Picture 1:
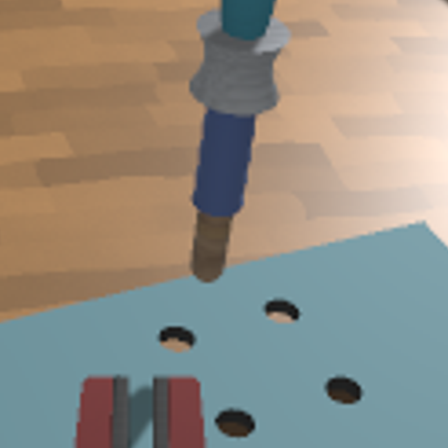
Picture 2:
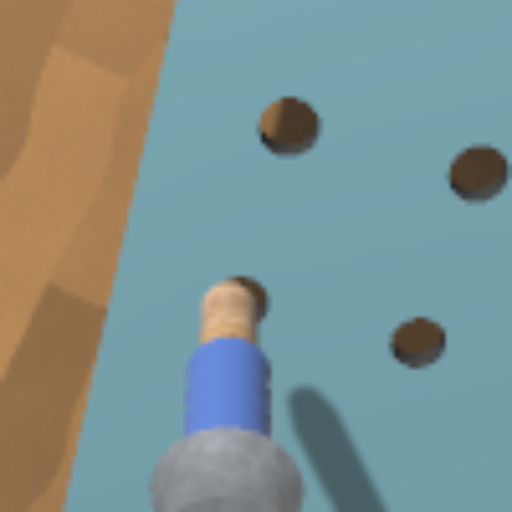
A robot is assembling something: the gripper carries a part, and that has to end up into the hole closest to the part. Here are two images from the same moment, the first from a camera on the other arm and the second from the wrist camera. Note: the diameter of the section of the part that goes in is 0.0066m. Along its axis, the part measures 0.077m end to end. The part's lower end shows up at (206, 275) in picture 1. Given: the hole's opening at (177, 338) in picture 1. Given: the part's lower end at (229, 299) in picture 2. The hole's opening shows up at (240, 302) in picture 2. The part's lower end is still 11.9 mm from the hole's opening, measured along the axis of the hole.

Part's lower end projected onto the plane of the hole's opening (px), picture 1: (198, 322)
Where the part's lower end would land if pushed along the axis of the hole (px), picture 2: (230, 254)

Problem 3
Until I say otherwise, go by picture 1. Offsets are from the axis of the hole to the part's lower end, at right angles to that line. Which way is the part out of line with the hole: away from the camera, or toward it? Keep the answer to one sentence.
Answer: It is out of line away from the camera.

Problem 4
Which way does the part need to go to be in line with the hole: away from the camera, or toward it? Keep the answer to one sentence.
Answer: It needs to go toward the camera.
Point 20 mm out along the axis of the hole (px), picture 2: (240, 384)

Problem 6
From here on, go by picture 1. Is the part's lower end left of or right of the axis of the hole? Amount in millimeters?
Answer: 3.7 mm right

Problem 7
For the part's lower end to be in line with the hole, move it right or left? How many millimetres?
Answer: 3.7 mm left
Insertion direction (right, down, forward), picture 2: [0.00, -0.64, 0.77]
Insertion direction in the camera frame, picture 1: [-0.09, 0.71, 0.70]
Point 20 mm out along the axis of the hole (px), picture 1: (188, 257)
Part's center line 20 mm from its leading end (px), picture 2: (228, 387)
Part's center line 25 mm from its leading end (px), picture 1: (222, 166)

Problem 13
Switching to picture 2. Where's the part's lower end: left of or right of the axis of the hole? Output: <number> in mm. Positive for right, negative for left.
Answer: -1.3

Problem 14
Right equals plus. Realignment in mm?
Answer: 1.3 mm
